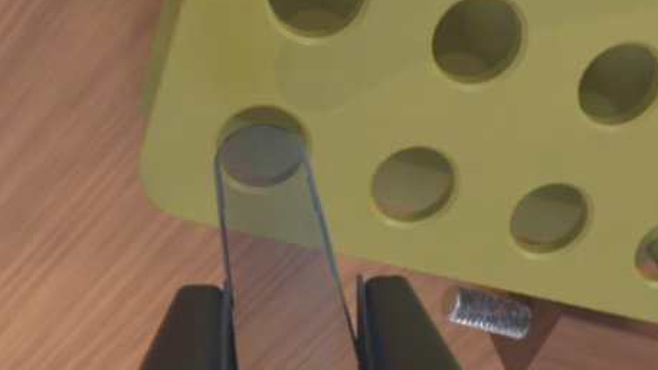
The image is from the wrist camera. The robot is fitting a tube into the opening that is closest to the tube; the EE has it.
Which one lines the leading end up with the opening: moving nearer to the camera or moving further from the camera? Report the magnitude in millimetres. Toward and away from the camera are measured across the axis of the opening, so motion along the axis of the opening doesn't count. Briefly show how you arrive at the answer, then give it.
Leading end at (261, 163), opening at (262, 150)
Gap along the axis ≈ 17.3 mm
Pushed straight in, it lands at (251, 112)
Its miss has a component of 38.7 px nearer to the camera
Scale that way ≈ 5.46 px/mm
Offset = 38.7 / 5.46 = 7.1 mm
=> 7.1 mm further
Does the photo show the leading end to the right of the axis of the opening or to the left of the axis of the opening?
left
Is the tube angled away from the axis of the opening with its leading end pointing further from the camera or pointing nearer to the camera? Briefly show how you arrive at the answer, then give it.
If it were straight, the tube would be seen about 29° from end-on
It's seen about 31° from end-on
Its rear end leans 31 - 29 = 2° further from the camera, so its leading end points nearer to the camera
=> nearer
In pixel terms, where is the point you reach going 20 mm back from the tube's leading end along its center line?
(275, 240)
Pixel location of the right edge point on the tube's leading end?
(303, 155)
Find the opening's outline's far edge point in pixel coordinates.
(269, 189)
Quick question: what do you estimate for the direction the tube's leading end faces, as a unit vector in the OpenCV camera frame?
[-0.17, -0.59, 0.79]
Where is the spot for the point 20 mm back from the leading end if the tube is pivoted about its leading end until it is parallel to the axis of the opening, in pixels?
(274, 235)
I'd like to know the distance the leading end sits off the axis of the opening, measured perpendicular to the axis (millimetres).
7.1
